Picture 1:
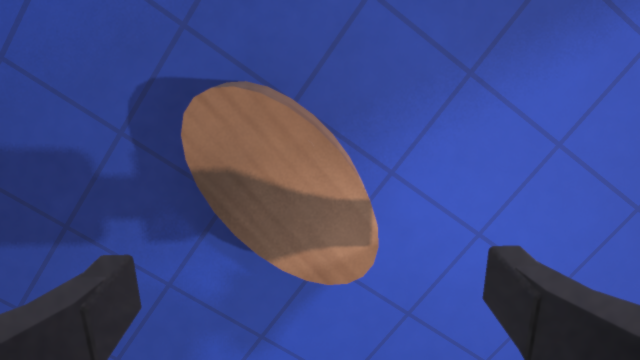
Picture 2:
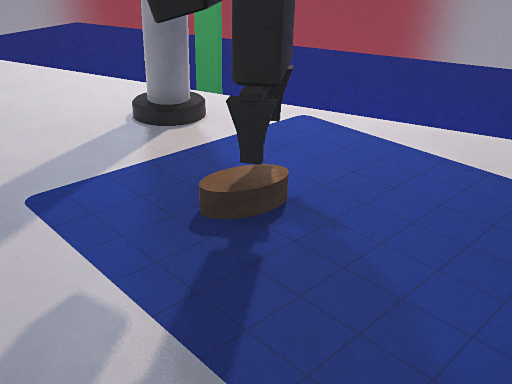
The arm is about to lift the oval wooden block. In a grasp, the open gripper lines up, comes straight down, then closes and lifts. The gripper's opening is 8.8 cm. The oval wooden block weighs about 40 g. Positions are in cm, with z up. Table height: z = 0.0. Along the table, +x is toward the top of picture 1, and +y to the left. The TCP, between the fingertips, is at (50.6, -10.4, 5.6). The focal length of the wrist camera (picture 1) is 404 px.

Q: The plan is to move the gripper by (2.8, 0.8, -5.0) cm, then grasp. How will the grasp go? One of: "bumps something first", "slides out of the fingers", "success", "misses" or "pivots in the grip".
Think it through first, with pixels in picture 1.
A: Open fingertips: (162, 136) and (413, 131)
Their height above the table: 0.6 cm
Way in: clear.
The fingers overlap it by 1.8 cm from their tips.
Width at the pads: 4.8 cm
Once gripped, the pads press on it about 15° from head-on.
Weight: about 40 g
Center of mass: (286, 182), 1.7 cm horizontally from the middle of where it's gripped
The pads can hold that.
Answer: success
